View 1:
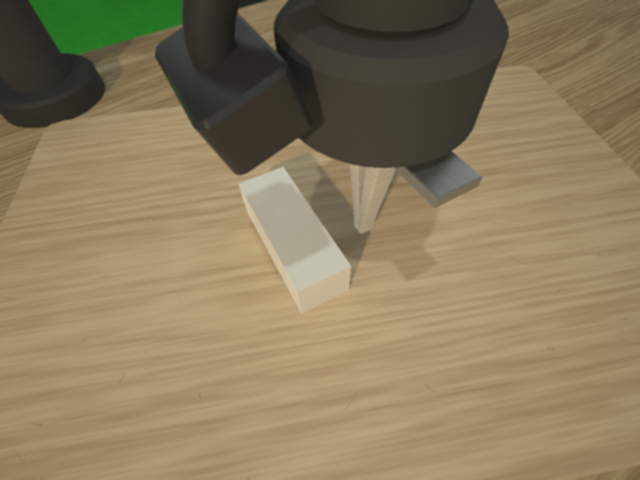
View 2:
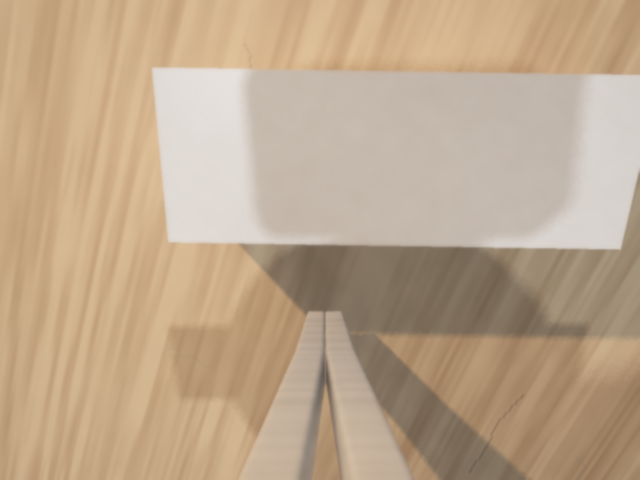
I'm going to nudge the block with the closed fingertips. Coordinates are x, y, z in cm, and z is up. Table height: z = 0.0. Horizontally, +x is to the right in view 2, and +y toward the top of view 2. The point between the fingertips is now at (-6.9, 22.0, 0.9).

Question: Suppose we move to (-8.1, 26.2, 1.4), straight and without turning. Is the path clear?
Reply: No.

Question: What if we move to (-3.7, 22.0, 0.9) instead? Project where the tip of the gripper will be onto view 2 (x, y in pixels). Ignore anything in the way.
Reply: (450, 329)

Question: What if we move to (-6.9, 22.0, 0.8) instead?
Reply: (325, 326)
